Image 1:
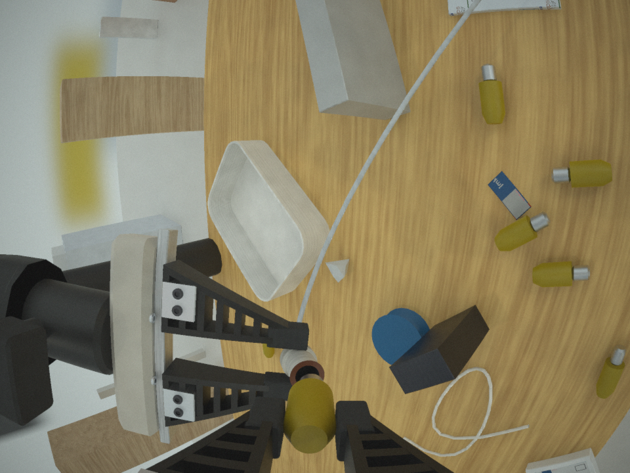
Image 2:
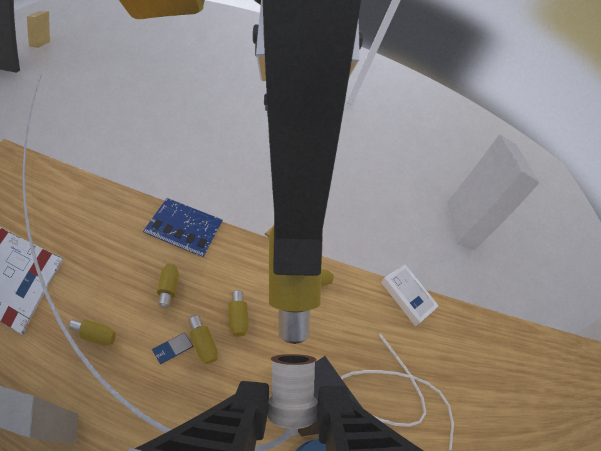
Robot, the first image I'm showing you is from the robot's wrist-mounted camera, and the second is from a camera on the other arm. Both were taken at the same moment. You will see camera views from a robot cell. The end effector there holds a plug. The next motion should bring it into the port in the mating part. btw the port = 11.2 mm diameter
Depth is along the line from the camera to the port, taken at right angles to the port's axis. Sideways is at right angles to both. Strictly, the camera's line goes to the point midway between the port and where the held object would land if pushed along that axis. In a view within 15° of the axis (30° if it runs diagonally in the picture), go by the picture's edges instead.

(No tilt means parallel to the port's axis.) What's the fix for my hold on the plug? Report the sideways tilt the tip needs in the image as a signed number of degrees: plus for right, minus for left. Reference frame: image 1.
-13°

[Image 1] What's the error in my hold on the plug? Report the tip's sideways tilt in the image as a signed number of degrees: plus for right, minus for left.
13°

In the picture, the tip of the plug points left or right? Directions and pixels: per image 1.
right

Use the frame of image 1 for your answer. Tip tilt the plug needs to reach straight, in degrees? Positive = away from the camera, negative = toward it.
-8°

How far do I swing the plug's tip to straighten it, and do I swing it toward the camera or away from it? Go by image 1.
8°, toward the camera
